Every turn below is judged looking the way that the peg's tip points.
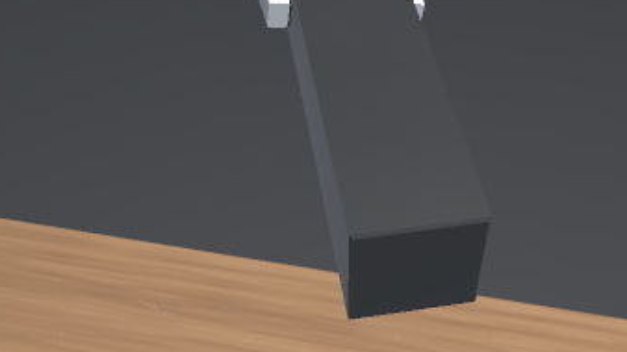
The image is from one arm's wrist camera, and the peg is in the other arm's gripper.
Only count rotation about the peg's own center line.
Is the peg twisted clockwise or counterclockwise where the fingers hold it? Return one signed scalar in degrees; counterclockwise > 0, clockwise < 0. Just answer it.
-8
